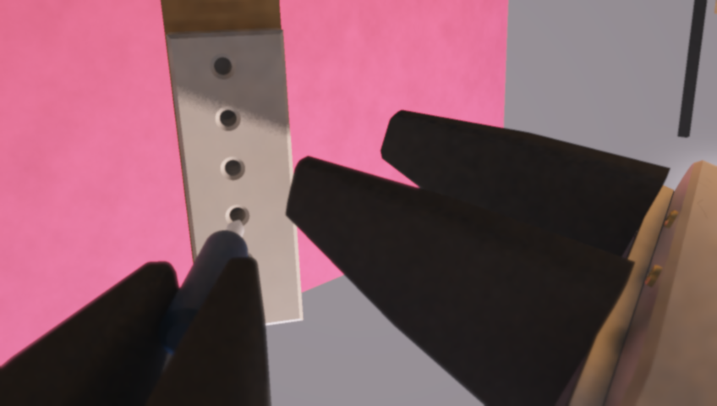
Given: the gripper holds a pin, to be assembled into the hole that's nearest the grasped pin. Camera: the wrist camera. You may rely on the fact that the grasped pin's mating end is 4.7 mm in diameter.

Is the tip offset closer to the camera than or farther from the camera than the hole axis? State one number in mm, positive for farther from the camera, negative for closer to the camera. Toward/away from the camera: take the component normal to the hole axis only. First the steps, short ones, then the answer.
Tip at (239, 221), hole at (237, 216)
Gap along the axis ≈ 16.6 mm
Pushed straight in, it lands at (236, 203)
Its miss has a component of 12.3 px closer to the camera
Scale that way ≈ 3.1 px/mm
Offset = 12.3 / 3.1 = 4.0 mm
Answer: -4.0
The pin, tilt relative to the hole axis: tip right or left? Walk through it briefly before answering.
Tip at (239, 221)
50 mm back along its center line: (202, 302)
If it were straight, that would be at (251, 297)
The difference has a component of 48.8 px left
At about 4.97 px/mm, that's 48.8 / 4.97 = 9.8 mm
Its rear end leans asin(9.8 / 50) = 11° that way, so its tip points right
Answer: right
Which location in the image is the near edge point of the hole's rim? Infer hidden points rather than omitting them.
(236, 208)
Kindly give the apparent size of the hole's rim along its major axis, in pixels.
17 px
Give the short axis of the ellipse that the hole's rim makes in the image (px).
15 px
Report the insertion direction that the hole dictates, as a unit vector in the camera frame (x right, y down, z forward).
[-0.23, -0.29, 0.93]
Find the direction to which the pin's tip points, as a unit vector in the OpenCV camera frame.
[-0.03, -0.31, 0.95]
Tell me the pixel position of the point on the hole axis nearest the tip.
(240, 234)
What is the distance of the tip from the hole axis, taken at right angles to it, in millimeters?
4.0 mm
